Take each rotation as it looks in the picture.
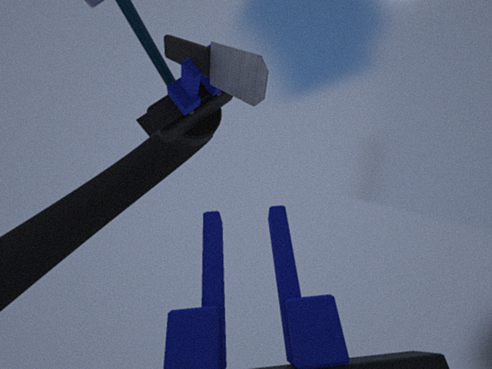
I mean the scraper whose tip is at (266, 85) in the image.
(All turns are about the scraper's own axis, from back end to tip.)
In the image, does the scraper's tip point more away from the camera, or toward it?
Toward
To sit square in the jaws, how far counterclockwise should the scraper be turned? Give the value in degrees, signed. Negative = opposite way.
29
